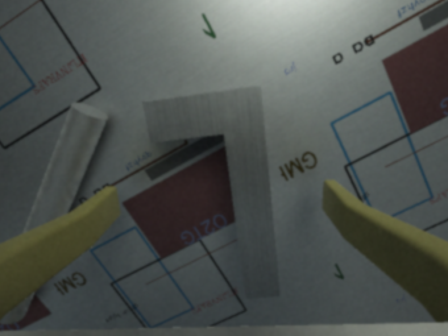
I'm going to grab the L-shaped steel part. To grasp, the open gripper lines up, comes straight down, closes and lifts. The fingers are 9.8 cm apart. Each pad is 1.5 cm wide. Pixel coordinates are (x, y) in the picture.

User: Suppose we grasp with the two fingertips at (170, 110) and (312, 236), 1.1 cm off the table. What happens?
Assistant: A finger hits the L-shaped steel part on the way in.
